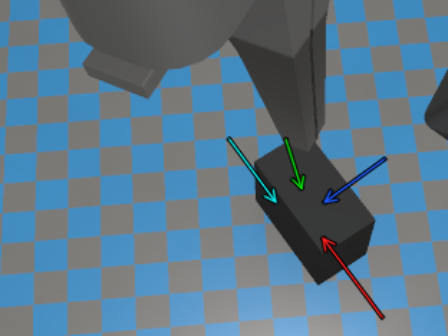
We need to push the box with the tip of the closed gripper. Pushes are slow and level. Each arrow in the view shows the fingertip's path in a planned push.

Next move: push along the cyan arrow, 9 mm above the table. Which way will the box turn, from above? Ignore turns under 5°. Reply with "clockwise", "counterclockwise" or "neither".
counterclockwise

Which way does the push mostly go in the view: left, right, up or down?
down
